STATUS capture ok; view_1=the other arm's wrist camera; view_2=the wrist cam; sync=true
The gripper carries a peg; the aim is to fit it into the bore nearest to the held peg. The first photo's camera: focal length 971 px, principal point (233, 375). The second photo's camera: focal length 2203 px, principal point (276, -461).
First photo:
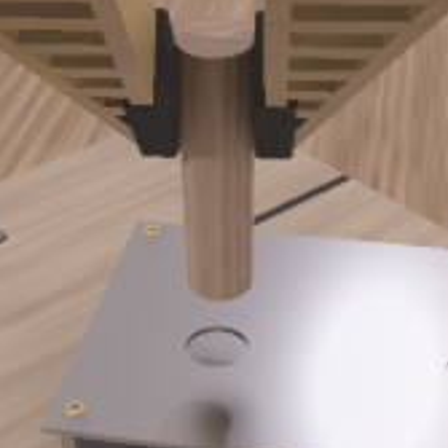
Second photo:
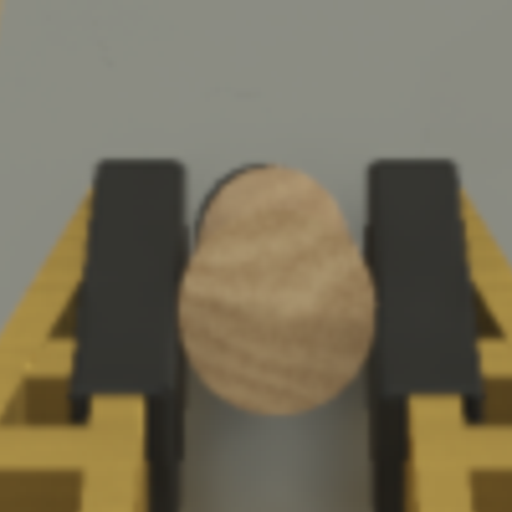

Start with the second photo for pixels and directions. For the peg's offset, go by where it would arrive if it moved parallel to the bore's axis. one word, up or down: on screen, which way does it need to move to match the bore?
up

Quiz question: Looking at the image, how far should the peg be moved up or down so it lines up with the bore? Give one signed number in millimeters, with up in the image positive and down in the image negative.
+1 mm

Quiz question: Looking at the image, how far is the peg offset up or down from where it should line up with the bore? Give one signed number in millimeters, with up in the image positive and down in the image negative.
-1 mm

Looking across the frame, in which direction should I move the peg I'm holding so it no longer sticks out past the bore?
To the left.

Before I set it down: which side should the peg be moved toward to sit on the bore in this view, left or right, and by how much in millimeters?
Left, 1 millimeter

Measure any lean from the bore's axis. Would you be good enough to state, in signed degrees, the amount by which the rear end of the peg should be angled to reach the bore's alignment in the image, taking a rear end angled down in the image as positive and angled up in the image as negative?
-7°

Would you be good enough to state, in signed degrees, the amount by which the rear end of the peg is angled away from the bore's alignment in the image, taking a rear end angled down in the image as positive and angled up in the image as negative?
+7°
